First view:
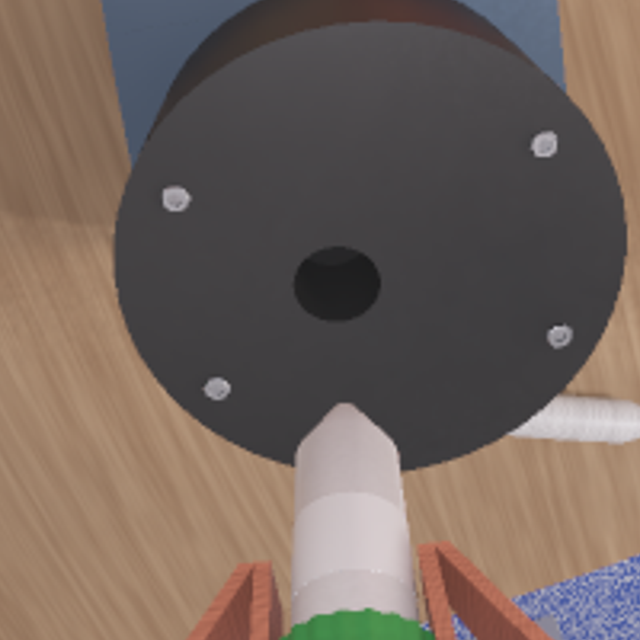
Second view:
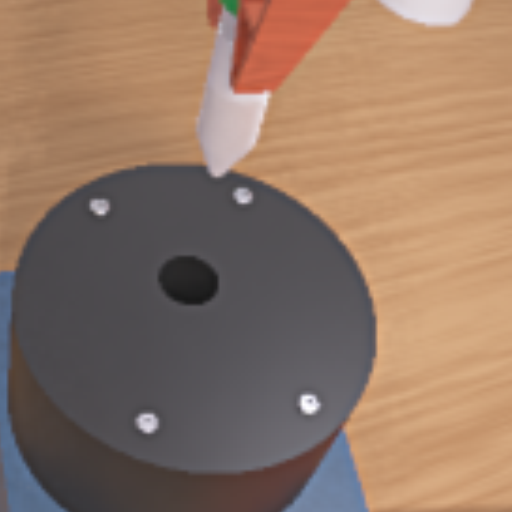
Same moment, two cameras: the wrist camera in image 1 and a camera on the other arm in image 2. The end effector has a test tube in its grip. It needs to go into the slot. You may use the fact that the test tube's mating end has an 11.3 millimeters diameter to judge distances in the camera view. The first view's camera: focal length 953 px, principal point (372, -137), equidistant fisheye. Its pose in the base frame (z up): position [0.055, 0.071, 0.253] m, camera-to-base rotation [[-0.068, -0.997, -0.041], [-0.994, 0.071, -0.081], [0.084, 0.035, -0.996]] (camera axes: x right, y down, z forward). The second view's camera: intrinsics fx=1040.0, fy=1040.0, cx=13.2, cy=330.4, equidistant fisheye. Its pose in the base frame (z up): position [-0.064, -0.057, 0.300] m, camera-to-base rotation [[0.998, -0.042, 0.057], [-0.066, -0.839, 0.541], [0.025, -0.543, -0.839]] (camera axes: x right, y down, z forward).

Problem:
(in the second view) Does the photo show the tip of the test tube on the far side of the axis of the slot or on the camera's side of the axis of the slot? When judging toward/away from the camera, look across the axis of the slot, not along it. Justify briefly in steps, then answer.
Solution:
The second view: tip at (216, 171), slot at (188, 280)
The first view: tip at (344, 411), slot at (337, 285)
Let g be the gap along the axis, d the offset away from the second view's camera, and s the offset to the right in the second view
s ≈ -0.4 mm
In the second view it looks 21.5 mm out along the axis: 0.61 g + 0.8 d = 21.5
In the first view it looks 15.9 mm out along the axis: 0.46 g - 0.34 d - 0.82 s = 15.9
Solving: g = 34.4 mm, d = 0.7 mm
=> Far side
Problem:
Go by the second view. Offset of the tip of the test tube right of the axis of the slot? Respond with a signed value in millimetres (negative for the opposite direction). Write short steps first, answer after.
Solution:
Tip at (216, 171), slot at (188, 280)
Gap along the axis ≈ 34.4 mm
Pushed straight in, it lands at (188, 276)
Its miss has a component of 1.6 px left
Scale that way ≈ 4.62 px/mm
Offset = 1.6 / 4.62 = 0.3 mm
=> -0.3
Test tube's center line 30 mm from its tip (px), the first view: (352, 579)
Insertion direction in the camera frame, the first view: [-0.08, -0.03, 1.00]
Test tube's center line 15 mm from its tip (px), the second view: (231, 113)
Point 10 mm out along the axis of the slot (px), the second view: (196, 252)
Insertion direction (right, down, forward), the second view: [-0.02, 0.54, 0.84]
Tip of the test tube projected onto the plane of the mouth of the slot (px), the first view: (331, 285)
